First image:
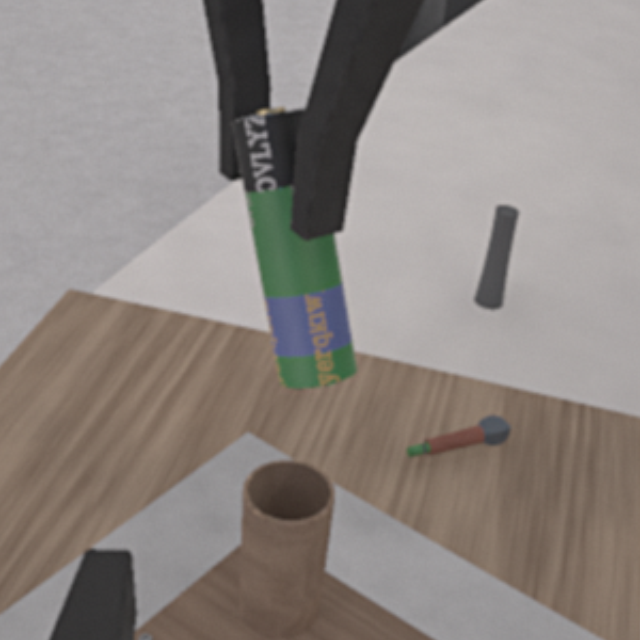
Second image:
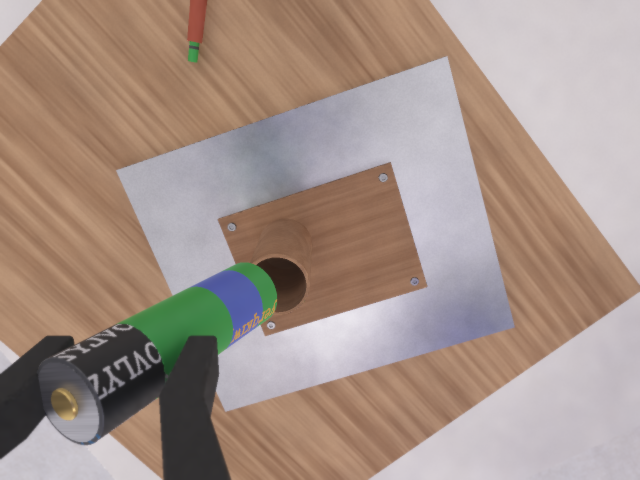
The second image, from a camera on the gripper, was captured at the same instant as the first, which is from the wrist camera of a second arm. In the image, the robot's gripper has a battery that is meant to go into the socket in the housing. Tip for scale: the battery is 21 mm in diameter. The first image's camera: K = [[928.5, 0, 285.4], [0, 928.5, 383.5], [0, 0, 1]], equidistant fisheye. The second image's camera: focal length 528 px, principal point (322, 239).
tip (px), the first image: (318, 377)
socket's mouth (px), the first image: (289, 490)
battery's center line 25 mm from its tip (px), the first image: (302, 285)
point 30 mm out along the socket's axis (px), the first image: (296, 407)
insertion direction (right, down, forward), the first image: [-0.06, 0.78, 0.62]
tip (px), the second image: (250, 292)
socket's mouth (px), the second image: (276, 285)
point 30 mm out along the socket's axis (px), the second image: (269, 319)
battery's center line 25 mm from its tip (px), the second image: (201, 321)
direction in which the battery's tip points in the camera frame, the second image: [0.45, -0.25, 0.86]
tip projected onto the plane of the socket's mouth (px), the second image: (261, 259)
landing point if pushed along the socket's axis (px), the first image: (309, 465)
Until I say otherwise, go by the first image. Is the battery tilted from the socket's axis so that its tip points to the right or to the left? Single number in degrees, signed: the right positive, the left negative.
+14.8
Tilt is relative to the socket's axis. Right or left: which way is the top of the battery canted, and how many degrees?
Left, 14.8 degrees
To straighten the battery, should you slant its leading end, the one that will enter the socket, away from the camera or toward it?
away
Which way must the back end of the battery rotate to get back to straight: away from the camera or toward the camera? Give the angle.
Toward the camera, 22.3°
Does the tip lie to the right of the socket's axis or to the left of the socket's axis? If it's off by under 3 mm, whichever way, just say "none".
right
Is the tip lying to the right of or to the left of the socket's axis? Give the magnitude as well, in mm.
right, 5 mm
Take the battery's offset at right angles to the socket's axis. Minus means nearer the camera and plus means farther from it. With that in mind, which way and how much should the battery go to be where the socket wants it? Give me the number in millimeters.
-11 mm
